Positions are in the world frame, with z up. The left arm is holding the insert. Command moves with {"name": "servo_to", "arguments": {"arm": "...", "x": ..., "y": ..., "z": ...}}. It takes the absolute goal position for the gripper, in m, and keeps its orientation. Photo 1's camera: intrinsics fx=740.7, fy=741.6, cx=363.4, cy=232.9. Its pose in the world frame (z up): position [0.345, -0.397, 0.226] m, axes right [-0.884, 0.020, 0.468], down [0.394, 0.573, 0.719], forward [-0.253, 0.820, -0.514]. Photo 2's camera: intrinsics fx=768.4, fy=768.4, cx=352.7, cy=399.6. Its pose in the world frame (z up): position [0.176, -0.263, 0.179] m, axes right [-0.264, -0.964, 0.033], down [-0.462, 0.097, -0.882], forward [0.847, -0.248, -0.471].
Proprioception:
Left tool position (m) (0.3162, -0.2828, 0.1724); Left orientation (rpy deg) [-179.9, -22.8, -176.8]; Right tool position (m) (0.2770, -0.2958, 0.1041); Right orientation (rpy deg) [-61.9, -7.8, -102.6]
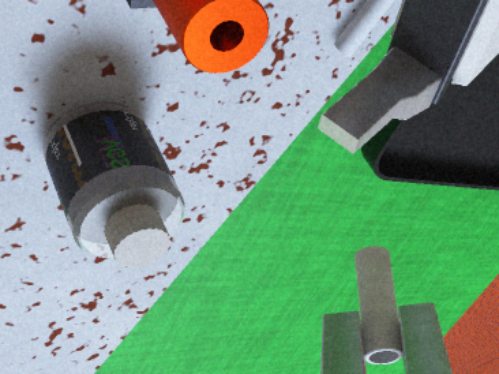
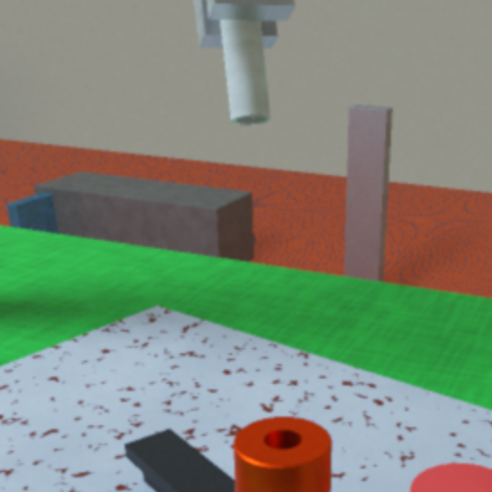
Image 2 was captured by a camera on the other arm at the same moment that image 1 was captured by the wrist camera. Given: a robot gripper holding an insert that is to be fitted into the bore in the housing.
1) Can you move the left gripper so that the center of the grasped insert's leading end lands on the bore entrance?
{"name": "servo_to", "arguments": {"arm": "left", "x": 0.3185, "y": -0.2879, "z": 0.1085}}
